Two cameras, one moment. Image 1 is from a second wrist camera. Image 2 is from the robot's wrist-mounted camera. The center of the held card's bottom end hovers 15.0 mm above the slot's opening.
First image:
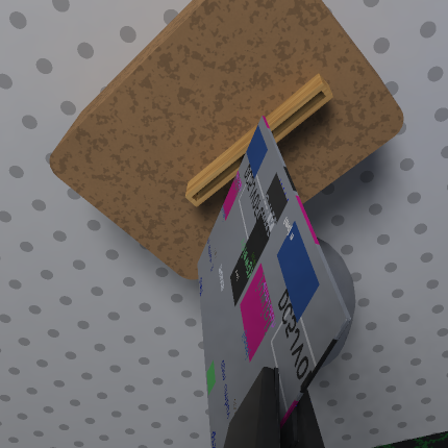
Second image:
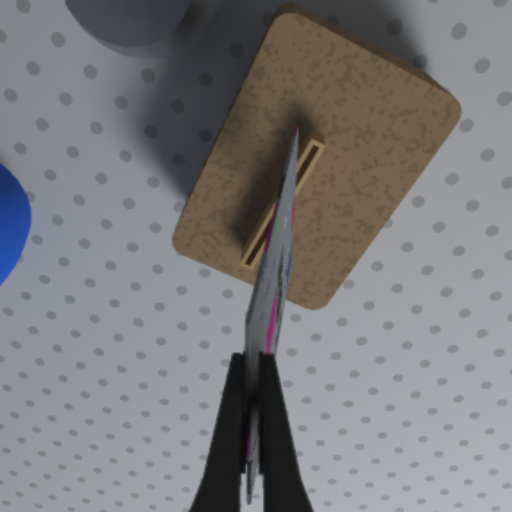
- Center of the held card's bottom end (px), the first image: [228, 195]
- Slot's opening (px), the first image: [255, 149]
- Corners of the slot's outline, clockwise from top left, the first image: [191, 196], [321, 90], [326, 96], [196, 201]
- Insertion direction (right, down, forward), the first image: [-0.02, -0.55, 0.83]
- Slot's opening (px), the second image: [279, 209]
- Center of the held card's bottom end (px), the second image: [293, 201]
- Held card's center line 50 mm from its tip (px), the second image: [273, 301]
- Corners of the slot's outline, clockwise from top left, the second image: [313, 144], [319, 147], [250, 266], [244, 263]
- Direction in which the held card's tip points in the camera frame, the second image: [0.18, -0.53, 0.83]
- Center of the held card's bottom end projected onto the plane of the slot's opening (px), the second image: [292, 183]
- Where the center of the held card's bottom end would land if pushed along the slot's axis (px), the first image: [229, 172]
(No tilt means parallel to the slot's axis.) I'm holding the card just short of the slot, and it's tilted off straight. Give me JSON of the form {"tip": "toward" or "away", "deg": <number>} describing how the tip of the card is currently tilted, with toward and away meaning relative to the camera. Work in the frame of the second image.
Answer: {"tip": "toward", "deg": 4}
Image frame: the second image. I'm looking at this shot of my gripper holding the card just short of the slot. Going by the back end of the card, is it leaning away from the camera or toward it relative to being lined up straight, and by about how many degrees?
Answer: Away from the camera, 4°
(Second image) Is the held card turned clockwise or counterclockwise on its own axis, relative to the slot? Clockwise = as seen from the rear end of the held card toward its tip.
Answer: Counterclockwise
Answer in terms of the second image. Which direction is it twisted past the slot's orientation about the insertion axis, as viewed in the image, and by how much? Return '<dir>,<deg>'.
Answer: counterclockwise,25
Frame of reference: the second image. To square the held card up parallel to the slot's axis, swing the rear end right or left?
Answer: Right
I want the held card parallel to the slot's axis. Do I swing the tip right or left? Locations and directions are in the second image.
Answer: Left
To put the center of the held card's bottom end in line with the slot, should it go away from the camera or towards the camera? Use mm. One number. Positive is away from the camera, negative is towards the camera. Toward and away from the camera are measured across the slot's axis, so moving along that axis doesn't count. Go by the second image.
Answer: 10.7
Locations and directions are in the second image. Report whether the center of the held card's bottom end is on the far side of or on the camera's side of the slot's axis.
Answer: Camera's side
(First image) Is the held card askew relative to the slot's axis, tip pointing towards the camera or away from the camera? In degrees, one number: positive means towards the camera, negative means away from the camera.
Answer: -1
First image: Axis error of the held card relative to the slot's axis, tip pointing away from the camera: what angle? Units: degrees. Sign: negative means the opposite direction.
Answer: 1
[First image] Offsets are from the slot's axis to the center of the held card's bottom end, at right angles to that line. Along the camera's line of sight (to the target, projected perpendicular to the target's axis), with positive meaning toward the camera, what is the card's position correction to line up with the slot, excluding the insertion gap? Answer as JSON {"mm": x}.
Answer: {"mm": 8.5}
